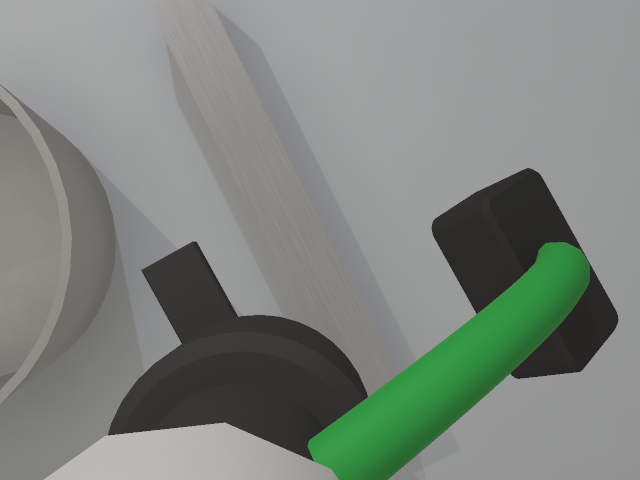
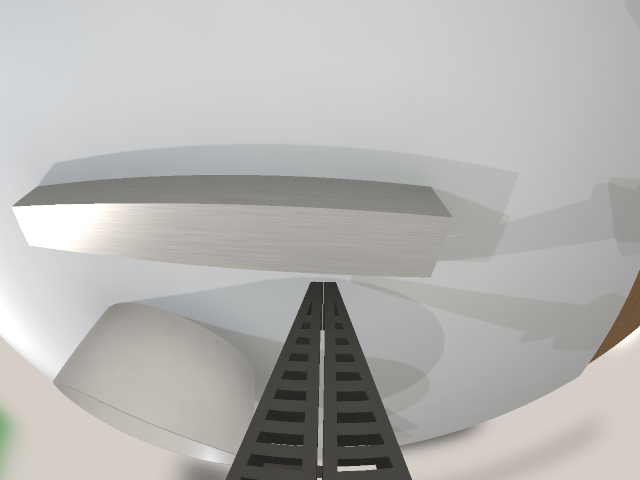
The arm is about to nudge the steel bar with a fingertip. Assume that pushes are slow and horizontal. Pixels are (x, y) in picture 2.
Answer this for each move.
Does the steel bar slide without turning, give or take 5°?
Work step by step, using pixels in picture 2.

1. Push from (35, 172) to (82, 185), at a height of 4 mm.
Center of mass: (161, 217)
The line of the push goes through the center of mass.
That leaves almost no lever to turn it.
Answer: Yes
